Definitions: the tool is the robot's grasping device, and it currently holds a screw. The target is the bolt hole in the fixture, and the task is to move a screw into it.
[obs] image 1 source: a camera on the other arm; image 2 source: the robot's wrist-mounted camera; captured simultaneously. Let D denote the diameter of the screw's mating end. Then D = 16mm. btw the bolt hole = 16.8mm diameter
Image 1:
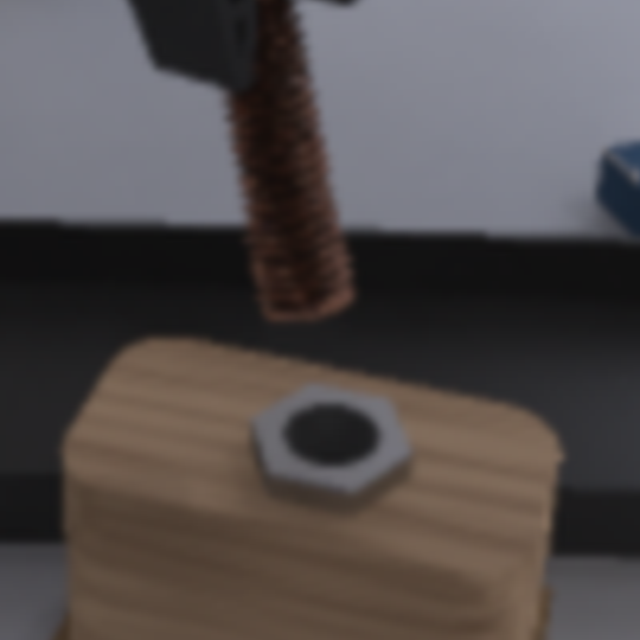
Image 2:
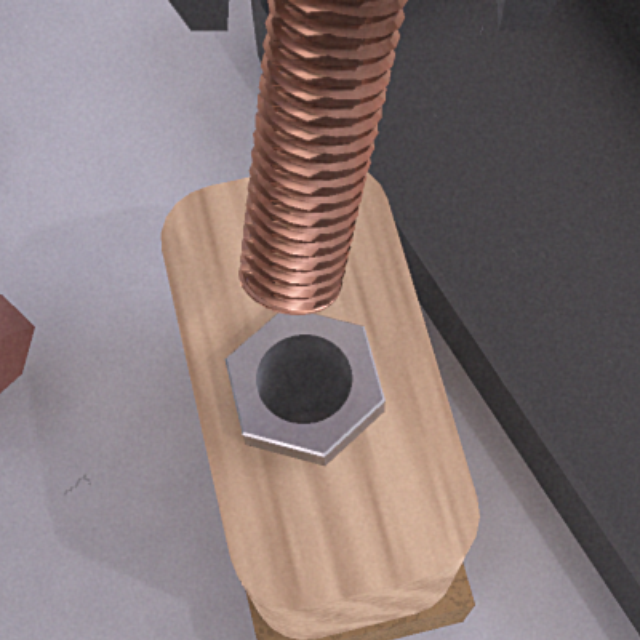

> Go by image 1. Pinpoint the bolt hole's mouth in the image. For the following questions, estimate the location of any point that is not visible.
(331, 434)

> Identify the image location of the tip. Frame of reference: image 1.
(308, 305)

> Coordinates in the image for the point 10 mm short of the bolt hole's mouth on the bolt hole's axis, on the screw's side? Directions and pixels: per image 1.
(333, 388)

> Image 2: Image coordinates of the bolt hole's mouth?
(304, 378)

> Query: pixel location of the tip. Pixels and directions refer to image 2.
(289, 281)

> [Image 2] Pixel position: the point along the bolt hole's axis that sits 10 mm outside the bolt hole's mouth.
(301, 355)

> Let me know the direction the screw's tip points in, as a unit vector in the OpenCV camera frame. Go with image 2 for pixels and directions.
[-0.18, 0.60, 0.78]

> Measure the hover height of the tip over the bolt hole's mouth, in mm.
26.0 mm

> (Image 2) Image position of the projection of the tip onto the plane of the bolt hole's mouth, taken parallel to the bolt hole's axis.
(298, 351)

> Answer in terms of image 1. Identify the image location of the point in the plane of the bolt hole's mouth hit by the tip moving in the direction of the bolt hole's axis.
(303, 427)

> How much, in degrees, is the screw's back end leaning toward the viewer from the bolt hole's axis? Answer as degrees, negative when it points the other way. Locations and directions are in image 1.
-19

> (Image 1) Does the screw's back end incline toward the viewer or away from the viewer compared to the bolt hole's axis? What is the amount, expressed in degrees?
Away, 19°

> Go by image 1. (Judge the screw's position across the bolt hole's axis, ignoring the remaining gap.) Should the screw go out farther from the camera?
No

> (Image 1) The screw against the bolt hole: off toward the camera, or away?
away

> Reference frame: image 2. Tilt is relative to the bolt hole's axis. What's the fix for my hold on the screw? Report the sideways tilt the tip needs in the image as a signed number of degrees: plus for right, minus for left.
13°

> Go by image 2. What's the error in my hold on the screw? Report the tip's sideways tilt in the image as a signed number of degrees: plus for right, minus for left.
-13°
